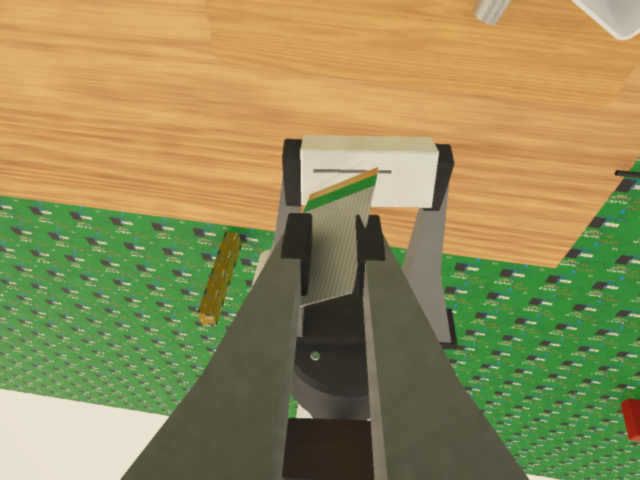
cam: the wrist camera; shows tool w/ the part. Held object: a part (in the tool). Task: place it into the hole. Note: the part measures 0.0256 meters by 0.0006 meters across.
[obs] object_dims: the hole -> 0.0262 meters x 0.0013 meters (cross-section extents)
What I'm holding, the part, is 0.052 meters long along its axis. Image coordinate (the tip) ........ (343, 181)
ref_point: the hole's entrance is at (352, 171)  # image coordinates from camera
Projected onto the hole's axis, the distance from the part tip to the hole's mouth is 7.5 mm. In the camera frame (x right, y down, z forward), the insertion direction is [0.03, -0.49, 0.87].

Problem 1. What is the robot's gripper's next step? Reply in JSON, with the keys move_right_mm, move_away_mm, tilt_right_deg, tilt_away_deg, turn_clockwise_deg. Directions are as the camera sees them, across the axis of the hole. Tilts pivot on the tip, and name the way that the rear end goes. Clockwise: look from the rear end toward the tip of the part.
{"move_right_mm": 3.2, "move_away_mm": -0.3, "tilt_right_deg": 11, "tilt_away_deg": -11, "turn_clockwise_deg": 31}
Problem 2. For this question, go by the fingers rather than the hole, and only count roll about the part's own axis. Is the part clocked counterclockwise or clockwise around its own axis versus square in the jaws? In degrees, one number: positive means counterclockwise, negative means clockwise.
32
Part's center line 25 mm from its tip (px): (328, 231)
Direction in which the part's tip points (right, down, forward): [0.20, -0.65, 0.73]
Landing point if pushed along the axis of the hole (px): (342, 172)
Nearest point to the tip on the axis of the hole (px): (353, 180)
